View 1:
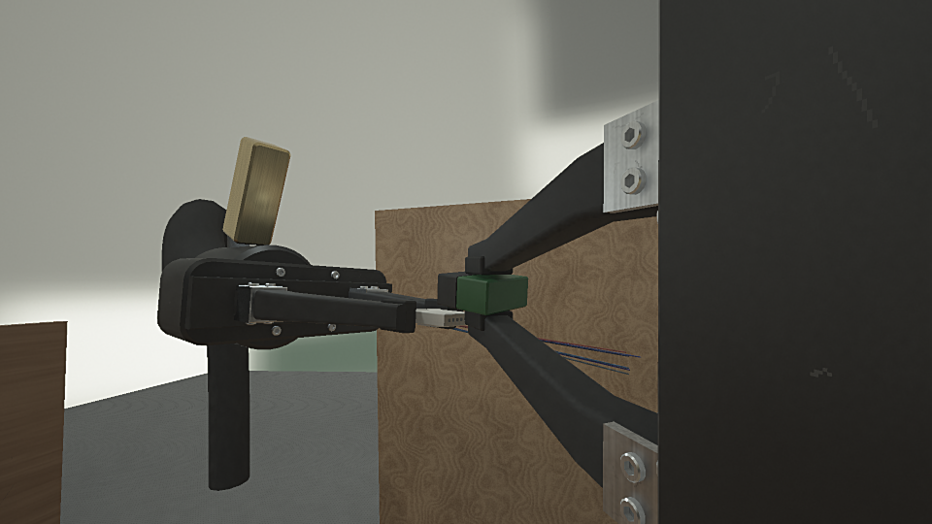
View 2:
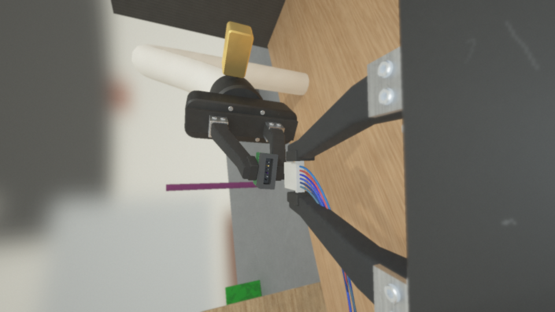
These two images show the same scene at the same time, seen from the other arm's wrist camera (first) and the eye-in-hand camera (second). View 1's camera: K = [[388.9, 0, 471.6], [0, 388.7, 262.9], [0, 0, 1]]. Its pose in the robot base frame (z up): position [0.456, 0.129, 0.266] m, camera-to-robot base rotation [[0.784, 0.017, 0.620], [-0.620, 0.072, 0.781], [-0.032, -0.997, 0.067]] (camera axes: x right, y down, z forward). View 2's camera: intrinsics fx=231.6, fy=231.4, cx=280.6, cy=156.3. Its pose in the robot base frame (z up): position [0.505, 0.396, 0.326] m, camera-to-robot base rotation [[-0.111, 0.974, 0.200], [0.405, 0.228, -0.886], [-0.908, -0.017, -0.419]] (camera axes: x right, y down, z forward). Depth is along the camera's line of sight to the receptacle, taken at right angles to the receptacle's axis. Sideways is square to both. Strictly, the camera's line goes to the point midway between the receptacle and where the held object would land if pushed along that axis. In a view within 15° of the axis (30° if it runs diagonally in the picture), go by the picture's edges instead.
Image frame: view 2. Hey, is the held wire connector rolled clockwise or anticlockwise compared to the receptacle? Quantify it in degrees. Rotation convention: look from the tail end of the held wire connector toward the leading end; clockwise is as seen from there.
7° anticlockwise
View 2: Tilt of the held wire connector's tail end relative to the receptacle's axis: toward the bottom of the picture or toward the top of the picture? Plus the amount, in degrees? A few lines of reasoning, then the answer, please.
Leading end at [287, 174]
20 mm back along its center line: [299, 176]
If it were straight, that would be at [296, 178]
The difference has a component of 3.1 px toward the top of the picture
At about 1.6 px/mm, that's 3.1 / 1.6 = 1.9 mm
Its tail end leans asin(1.9 / 20) = 5° that way, so its leading end points toward the bottom of the picture
=> 5° up
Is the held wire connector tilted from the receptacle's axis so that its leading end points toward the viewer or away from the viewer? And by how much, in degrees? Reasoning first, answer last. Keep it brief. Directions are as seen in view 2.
Leading end at [287, 174]
20 mm back along its center line: [299, 176]
If it were straight, that would be at [296, 178]
The difference has a component of 1.7 px away from the viewer
At about 1.5 px/mm, that's 1.7 / 1.5 = 1.1 mm
Its tail end leans asin(1.1 / 20) = 3° that way, so its leading end points toward the viewer
=> 3° toward
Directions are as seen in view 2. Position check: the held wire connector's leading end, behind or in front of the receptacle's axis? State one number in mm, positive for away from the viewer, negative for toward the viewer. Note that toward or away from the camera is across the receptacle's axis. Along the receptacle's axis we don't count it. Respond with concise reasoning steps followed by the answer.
View 2: leading end at [287, 174], receptacle at [268, 171]
View 1: leading end at [459, 319], receptacle at [460, 286]
Let g be the gap along the axis, d the offset away from view 2's camera, and s the offset downward in view 2
s ≈ -3.2 mm
In view 2 it looks 13.1 mm out along the axis: 0.24 g + 0.97 d + 0.04 s = 13.1
In view 1 it looks -2.0 mm out along the axis: 0.74 g - 0.34 d - 0.58 s = -2.0
Solving: g = 0.9 mm, d = 13.4 mm
=> 13.4
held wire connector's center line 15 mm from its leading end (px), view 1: [432, 316]
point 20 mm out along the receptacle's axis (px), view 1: [426, 280]
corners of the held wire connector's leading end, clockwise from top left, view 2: [283, 162], [290, 162], [291, 187], [284, 187]
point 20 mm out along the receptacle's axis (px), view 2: [275, 174]
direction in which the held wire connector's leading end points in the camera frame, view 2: [-0.36, 0.02, 0.93]
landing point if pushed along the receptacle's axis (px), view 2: [287, 174]
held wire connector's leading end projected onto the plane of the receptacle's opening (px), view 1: [461, 320]
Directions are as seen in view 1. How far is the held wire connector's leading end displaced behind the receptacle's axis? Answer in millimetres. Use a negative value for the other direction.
4.7
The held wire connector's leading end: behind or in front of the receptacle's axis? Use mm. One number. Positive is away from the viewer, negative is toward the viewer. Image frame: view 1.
4.7
